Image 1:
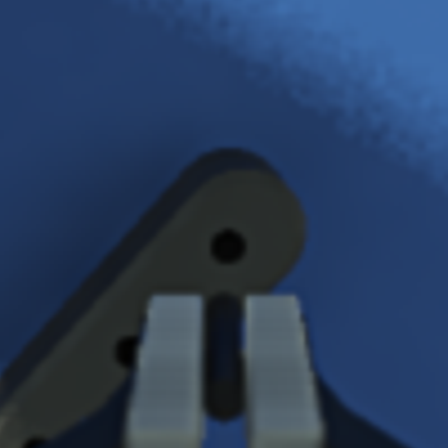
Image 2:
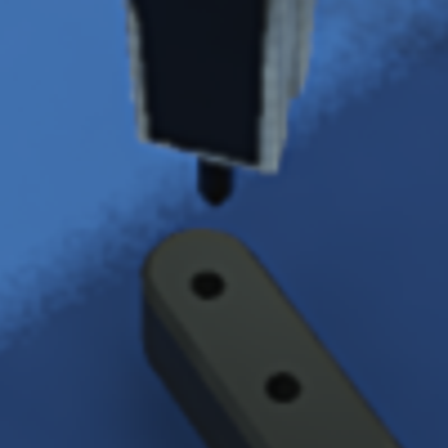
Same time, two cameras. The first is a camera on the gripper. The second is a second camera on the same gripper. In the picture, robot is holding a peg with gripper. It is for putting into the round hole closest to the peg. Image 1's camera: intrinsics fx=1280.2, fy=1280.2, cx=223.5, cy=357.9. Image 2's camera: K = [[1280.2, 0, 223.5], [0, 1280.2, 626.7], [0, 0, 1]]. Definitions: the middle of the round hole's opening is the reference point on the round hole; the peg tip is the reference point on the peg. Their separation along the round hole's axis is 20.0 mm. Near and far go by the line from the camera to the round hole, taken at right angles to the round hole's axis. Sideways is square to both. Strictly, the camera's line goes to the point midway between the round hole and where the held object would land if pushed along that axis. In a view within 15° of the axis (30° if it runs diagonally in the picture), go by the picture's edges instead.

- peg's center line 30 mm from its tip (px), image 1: [223, 397]
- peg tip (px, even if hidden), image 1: [223, 303]

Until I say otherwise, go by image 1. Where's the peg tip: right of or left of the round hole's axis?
left

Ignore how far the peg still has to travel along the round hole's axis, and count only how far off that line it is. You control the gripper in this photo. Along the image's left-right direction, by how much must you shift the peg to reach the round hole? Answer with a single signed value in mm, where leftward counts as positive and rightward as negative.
-3.3 mm

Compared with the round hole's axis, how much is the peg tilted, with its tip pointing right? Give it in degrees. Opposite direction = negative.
6.5
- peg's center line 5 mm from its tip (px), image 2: [215, 175]
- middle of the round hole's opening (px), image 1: [227, 247]
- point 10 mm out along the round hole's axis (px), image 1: [238, 268]
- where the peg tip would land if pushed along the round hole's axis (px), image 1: [205, 257]
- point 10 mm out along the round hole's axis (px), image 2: [209, 235]
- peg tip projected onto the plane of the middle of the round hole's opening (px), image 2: [210, 304]

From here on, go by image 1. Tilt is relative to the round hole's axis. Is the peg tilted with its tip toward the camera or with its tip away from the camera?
It's tilted 3.1° with its tip away from the camera.
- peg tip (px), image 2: [215, 201]
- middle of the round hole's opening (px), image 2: [207, 285]

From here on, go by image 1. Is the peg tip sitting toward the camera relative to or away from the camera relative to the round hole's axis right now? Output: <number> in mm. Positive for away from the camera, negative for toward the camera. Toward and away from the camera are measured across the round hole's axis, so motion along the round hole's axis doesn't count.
0.0

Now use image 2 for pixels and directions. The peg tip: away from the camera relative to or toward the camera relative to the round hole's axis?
toward
